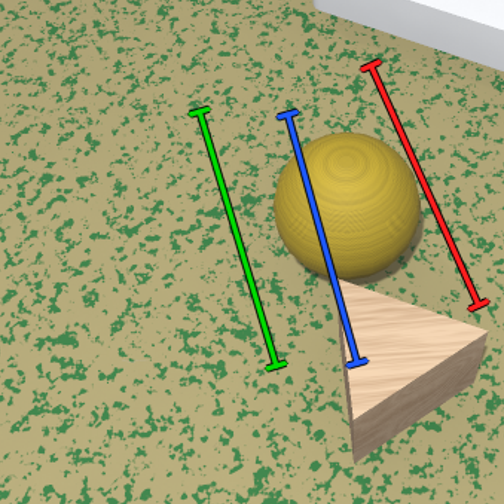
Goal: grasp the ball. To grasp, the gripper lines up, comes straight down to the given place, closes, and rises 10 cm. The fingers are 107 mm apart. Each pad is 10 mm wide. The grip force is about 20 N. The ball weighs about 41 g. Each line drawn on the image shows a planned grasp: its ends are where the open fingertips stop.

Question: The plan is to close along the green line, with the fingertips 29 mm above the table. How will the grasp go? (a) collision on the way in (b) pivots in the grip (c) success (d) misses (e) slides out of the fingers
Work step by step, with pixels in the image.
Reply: Open fingertips: (199, 111) and (276, 365)
Way in: clear.
Between the pads: nothing. They close 10 mm to the side of it.
Answer: d
